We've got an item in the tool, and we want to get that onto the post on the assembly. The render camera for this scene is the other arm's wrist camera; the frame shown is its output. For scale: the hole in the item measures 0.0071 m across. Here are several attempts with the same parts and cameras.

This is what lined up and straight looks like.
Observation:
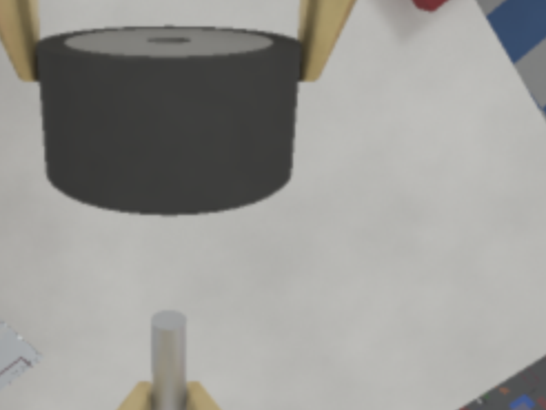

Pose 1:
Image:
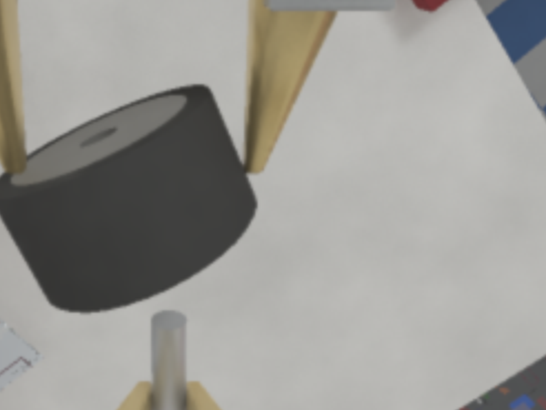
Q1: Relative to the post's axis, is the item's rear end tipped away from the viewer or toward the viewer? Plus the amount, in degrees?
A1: 2° away
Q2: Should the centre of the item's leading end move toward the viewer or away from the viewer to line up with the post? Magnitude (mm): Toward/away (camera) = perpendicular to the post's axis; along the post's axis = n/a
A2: 1 mm toward
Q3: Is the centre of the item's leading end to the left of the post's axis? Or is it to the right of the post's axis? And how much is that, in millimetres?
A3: 3 mm left

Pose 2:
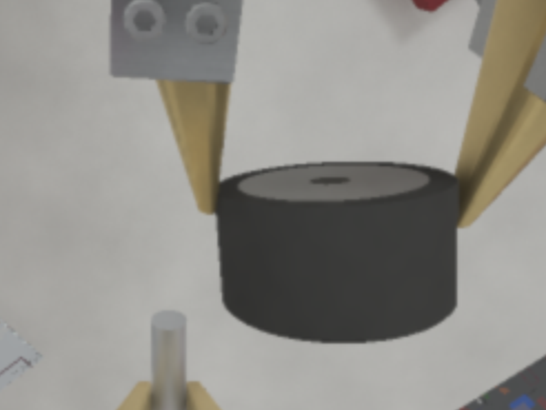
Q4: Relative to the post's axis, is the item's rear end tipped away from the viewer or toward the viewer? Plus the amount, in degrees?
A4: 9° away
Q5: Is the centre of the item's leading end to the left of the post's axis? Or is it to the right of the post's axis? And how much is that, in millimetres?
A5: 30 mm right

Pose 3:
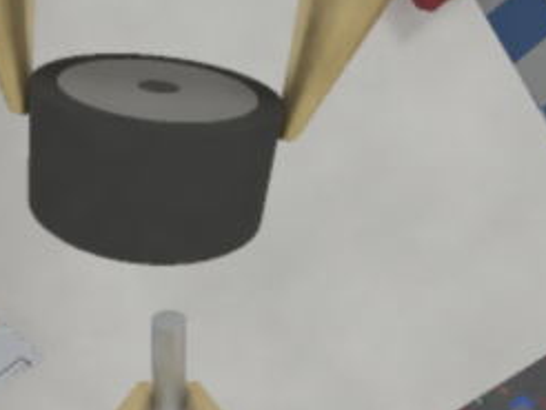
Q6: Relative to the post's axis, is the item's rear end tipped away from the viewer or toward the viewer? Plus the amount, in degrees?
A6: 5° toward
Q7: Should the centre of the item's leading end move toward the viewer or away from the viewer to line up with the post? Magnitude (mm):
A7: 2 mm toward
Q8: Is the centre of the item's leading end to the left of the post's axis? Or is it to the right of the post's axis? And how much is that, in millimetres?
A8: 4 mm left

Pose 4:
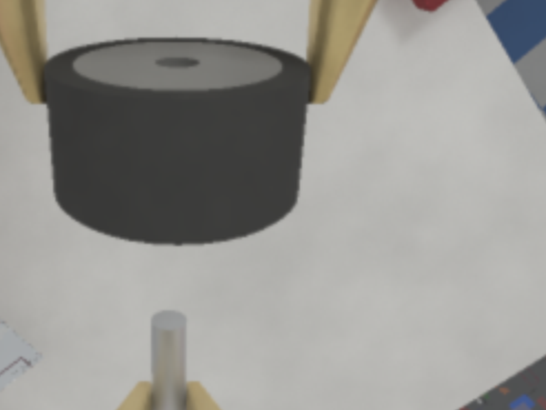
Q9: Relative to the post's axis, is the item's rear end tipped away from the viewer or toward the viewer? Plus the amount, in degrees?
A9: 4° toward
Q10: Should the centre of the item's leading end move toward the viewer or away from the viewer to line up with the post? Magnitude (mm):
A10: 1 mm away
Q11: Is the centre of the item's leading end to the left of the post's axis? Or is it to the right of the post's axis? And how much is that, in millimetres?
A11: 1 mm right

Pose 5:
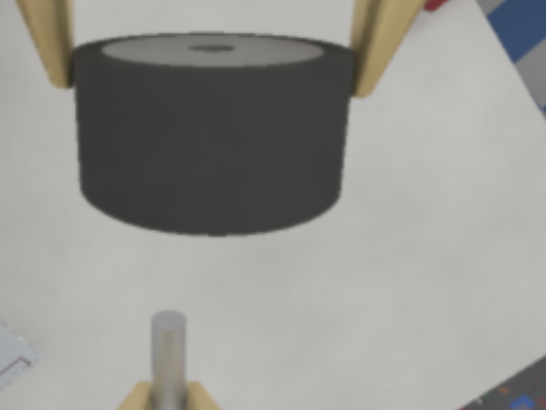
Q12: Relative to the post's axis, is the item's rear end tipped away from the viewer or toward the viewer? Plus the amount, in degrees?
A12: 0°
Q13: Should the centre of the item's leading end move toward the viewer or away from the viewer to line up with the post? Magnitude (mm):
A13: 6 mm away
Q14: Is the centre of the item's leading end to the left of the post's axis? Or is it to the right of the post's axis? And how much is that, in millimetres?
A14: 7 mm right

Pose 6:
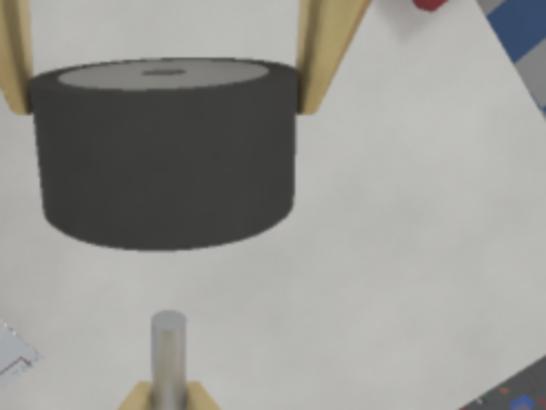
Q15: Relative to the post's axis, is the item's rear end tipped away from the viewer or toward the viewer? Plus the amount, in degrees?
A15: 3° away
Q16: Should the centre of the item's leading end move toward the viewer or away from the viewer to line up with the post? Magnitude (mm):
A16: 4 mm away
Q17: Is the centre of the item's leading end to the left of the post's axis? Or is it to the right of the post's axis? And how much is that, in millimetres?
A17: 0 mm

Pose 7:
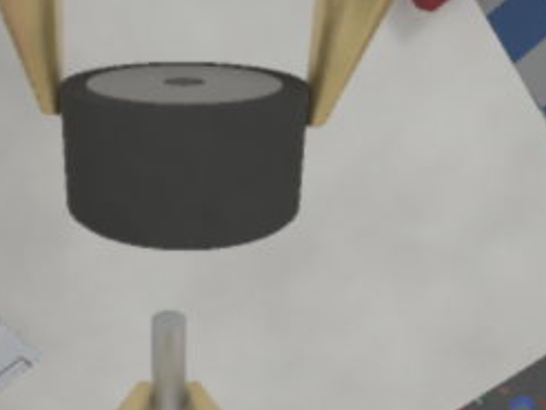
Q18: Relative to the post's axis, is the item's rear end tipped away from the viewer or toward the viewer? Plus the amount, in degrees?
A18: 0°
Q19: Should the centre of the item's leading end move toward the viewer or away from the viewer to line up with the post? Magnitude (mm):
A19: 4 mm toward
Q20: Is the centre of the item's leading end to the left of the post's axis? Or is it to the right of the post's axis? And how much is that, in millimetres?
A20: 2 mm right
